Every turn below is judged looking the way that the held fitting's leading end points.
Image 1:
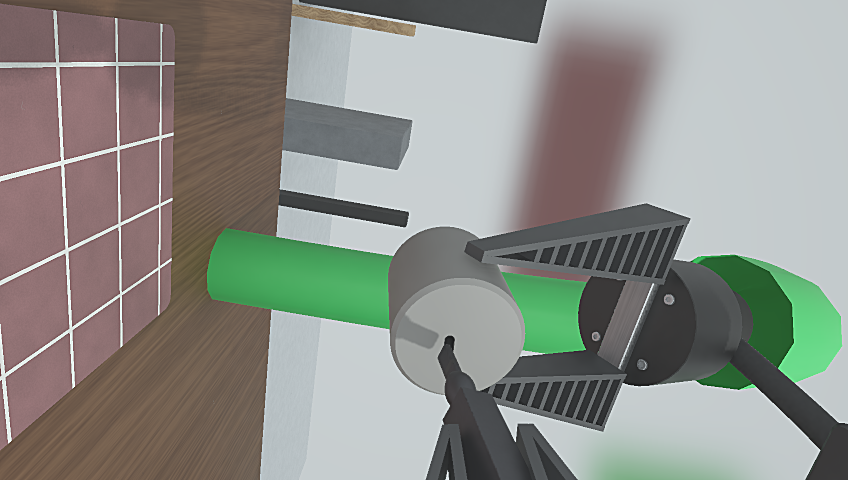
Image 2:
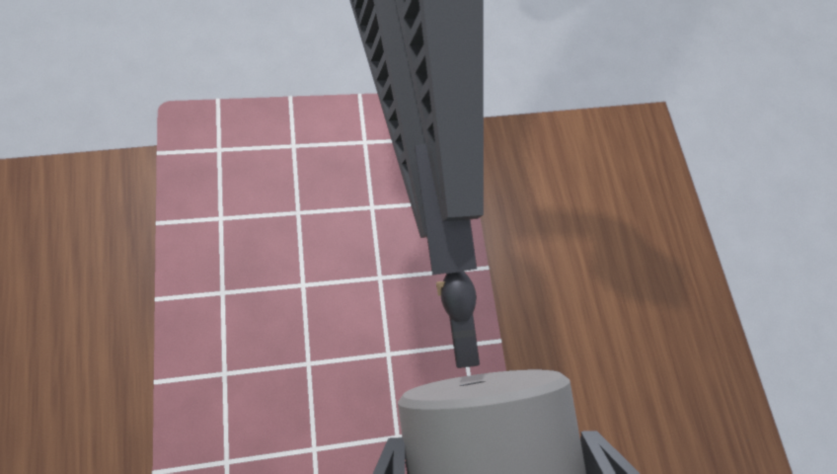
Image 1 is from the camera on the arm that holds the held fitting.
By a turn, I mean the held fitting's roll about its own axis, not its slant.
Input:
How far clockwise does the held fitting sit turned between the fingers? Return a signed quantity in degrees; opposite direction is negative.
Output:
24.0
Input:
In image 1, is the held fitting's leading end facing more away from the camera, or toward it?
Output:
away
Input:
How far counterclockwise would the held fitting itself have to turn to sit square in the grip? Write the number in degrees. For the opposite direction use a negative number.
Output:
24.0
